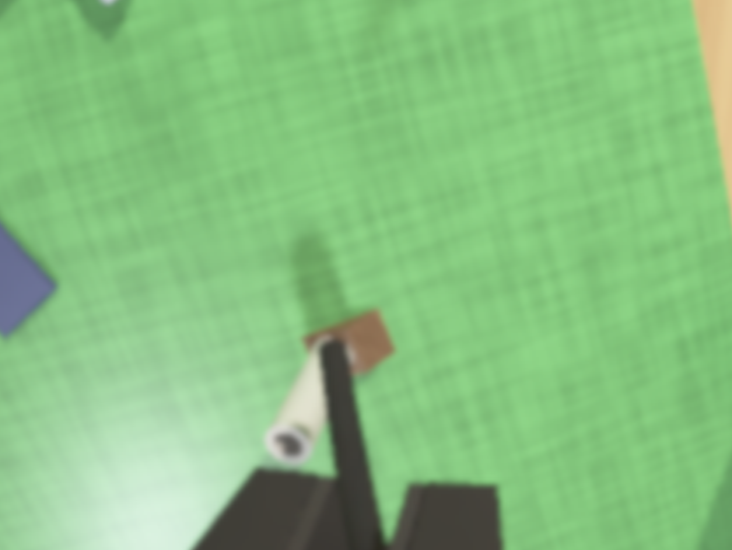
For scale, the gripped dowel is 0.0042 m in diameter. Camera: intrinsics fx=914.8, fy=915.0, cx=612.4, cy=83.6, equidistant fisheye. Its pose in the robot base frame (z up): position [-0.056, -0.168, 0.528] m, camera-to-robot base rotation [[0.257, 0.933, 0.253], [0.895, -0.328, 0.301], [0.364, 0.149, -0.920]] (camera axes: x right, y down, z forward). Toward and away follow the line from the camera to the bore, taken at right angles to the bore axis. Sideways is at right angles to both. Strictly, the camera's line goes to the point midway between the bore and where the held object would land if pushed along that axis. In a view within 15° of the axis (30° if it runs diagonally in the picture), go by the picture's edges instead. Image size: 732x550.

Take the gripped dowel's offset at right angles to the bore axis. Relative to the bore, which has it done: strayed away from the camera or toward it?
toward

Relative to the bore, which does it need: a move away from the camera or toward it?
away

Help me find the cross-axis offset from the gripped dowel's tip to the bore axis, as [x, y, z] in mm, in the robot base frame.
[20.4, -18.3, -7.4]

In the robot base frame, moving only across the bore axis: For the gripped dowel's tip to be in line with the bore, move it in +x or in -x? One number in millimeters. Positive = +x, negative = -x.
+20.4

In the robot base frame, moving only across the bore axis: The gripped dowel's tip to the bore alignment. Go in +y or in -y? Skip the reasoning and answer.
-y

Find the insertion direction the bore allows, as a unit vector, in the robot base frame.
[0.00, 0.38, -0.93]

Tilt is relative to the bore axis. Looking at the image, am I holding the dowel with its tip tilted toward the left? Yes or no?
Yes

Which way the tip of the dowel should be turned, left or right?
It should be turned to the right.

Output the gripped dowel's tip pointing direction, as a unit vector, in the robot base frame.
[-0.12, 0.05, -0.99]

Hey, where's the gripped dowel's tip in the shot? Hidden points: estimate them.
(332, 349)

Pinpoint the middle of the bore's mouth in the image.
(288, 445)

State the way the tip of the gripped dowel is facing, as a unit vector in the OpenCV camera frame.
[-0.34, -0.27, 0.90]

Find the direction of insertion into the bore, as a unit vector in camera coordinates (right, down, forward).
[0.00, -0.26, 0.97]

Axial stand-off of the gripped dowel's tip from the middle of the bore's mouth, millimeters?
9.3 mm

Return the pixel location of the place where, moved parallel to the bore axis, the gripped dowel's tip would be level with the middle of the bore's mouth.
(349, 316)
